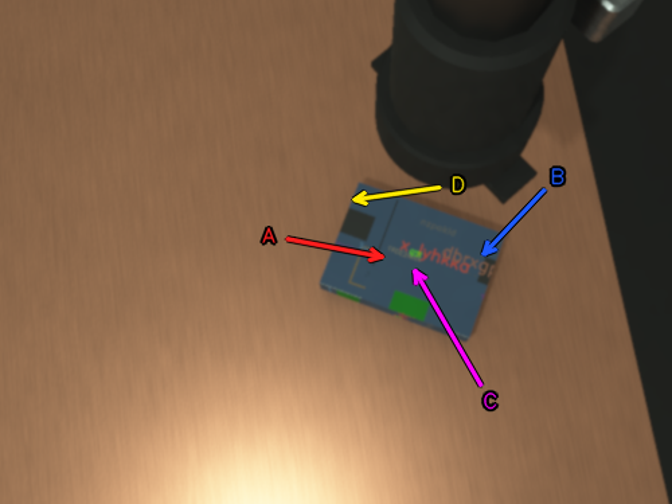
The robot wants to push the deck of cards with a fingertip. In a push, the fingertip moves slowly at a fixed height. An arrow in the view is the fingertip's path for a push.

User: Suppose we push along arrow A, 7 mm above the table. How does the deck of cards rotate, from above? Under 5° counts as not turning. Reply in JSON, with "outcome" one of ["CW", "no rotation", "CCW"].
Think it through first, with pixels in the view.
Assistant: The push goes from [287, 239] to [381, 256].
In the view, it goes mostly right.
The center of mass is at [412, 261].
The push's line passes through the center of mass.
Pushing right, through the center of mass, slides it with almost no turn.
Answer: {"outcome": "no rotation"}
